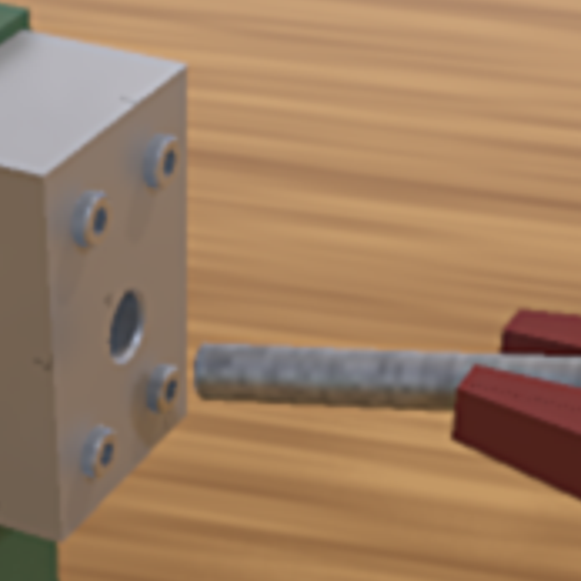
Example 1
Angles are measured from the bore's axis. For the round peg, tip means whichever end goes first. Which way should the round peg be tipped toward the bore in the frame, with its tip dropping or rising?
rising
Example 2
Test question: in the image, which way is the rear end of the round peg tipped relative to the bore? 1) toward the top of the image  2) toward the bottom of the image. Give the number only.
1
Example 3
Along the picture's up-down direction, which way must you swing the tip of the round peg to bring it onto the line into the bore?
Upward
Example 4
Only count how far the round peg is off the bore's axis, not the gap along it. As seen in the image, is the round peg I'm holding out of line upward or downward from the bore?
downward
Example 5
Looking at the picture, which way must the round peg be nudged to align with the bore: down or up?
Up
